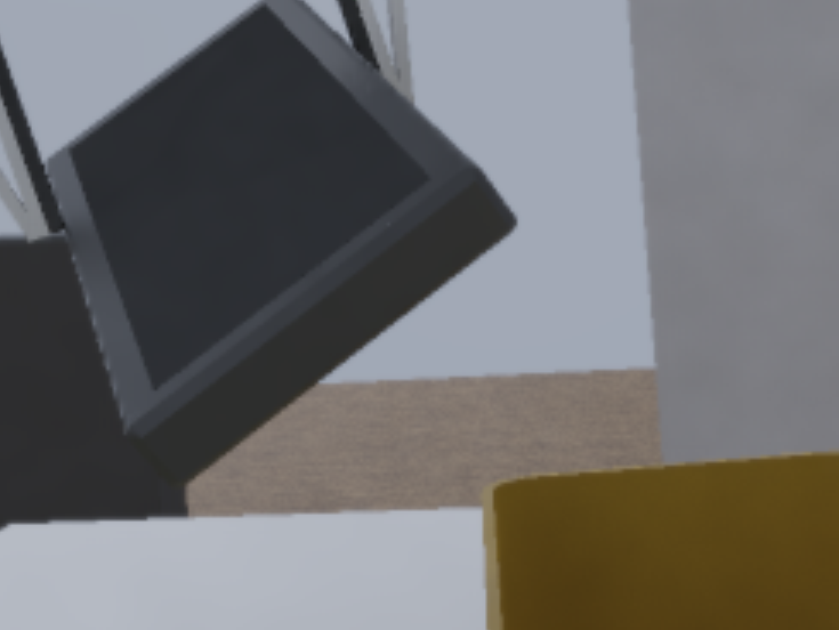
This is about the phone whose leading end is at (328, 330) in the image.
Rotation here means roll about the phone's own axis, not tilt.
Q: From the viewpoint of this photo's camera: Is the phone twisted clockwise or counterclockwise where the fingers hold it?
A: counterclockwise

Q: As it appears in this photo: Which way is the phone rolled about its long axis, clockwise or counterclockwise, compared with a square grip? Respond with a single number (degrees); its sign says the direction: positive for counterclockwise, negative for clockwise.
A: 19

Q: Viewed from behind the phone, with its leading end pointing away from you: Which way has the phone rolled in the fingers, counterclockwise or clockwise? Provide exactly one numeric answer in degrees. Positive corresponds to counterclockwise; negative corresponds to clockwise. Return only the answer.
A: -19

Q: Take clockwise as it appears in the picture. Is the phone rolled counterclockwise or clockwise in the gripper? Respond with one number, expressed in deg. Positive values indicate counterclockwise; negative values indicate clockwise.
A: 19
